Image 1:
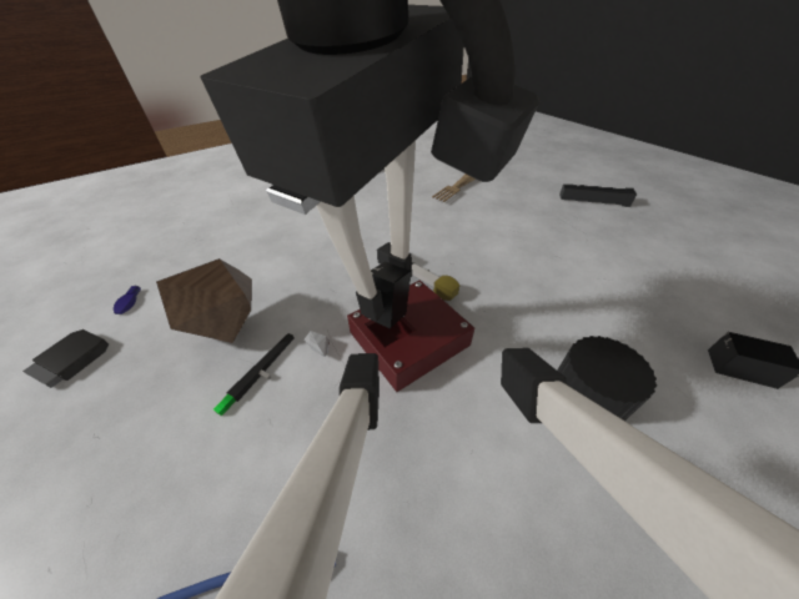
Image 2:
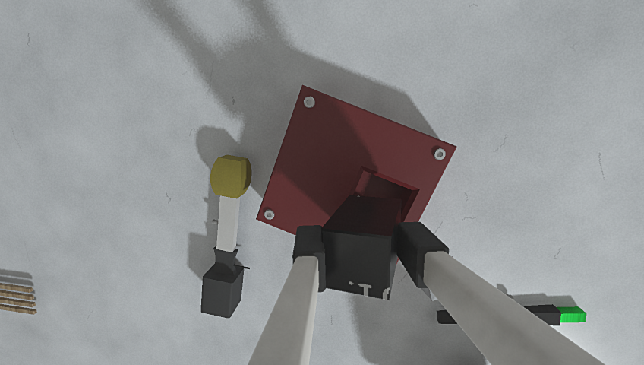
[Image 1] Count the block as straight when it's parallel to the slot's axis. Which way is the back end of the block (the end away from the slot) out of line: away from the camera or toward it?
Away from the camera
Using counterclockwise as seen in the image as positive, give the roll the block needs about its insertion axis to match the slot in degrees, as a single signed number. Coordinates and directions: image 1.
-23
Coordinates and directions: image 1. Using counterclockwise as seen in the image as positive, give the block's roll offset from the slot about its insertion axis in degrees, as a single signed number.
23
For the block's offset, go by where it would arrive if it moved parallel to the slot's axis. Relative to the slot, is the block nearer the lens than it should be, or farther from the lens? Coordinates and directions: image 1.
Farther
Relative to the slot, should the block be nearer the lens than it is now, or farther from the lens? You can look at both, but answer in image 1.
Nearer
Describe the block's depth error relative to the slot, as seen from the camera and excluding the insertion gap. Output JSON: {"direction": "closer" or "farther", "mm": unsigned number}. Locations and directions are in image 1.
{"direction": "farther", "mm": 4.3}
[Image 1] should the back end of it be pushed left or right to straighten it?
left
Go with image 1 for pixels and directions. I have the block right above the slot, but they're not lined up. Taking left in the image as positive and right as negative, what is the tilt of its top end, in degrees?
-6°
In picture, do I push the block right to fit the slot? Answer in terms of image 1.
Yes
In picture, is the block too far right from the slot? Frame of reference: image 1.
No
